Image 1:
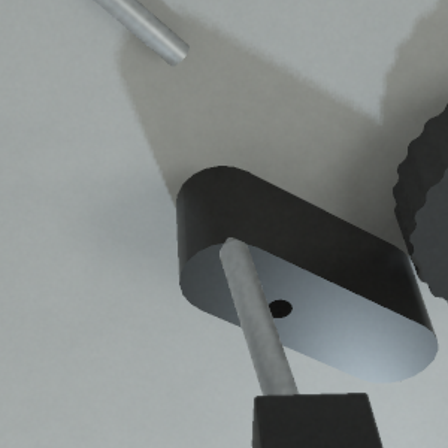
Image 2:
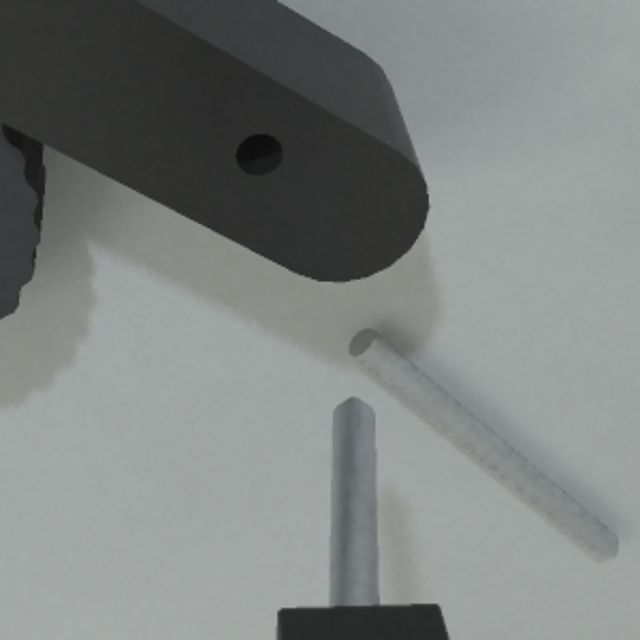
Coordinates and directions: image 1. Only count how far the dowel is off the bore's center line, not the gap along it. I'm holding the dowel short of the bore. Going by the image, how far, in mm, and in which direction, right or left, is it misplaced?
7.0 mm, left
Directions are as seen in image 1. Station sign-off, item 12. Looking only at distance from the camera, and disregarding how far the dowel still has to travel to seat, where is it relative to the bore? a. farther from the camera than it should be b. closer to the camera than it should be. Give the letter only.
b
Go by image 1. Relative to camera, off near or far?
Near
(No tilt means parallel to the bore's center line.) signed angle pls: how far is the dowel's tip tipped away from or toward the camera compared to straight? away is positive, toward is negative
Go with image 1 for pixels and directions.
-3°
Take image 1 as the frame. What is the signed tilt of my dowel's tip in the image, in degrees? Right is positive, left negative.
-8°
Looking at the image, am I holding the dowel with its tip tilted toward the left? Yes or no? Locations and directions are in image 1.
Yes
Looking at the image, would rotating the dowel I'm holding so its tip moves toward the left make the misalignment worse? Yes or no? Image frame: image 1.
Yes
